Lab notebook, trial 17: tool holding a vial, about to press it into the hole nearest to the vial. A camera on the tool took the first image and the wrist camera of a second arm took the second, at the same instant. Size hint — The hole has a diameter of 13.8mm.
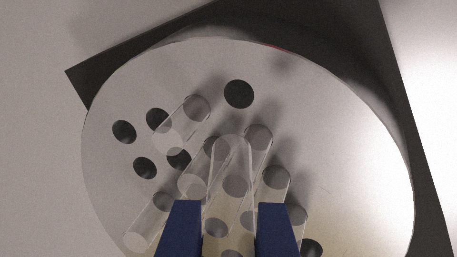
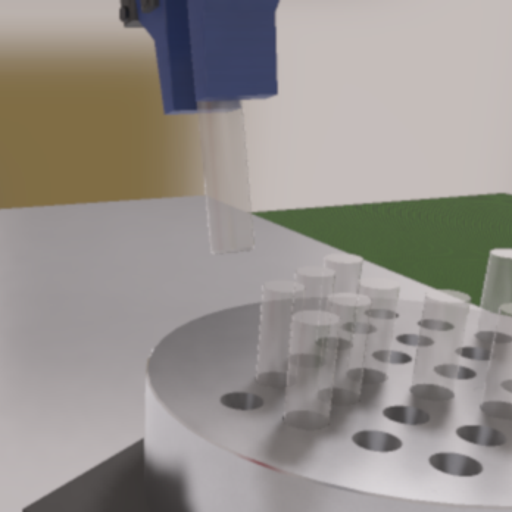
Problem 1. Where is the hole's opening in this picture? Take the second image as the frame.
(241, 400)
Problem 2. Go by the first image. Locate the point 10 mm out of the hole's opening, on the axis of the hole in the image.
(232, 103)
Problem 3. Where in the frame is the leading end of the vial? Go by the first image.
(231, 149)
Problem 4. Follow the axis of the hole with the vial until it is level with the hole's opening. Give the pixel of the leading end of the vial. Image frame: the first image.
(261, 97)
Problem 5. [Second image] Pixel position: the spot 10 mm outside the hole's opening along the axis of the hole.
(243, 371)
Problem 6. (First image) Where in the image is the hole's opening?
(238, 94)
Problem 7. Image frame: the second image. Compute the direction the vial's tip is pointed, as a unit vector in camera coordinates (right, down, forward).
[0.11, 0.98, 0.17]
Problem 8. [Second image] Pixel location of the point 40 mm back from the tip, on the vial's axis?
(220, 114)
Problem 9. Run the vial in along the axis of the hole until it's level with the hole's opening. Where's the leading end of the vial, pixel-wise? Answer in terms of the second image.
(224, 389)
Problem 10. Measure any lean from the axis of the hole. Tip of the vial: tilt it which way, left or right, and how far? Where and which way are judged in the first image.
16° to the right
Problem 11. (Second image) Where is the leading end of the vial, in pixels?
(232, 252)
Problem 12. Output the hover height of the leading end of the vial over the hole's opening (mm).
44.8 mm
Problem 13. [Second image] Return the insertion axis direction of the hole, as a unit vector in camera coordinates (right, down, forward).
[0.00, 0.91, 0.40]
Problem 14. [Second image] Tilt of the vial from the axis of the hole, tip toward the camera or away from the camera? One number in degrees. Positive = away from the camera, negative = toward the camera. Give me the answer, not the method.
-13
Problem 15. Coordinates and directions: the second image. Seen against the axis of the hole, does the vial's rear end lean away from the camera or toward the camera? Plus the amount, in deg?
away, 13°
